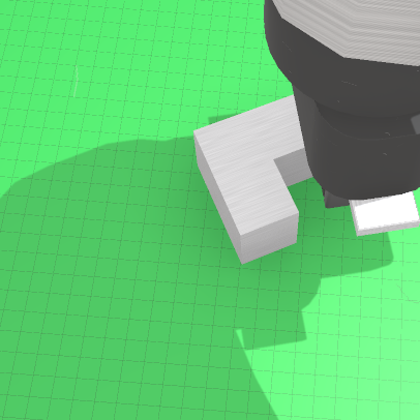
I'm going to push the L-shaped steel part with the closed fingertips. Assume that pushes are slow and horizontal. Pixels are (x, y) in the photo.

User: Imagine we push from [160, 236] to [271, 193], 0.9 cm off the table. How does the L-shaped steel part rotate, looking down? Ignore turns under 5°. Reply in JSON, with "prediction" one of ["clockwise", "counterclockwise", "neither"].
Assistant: {"prediction": "counterclockwise"}
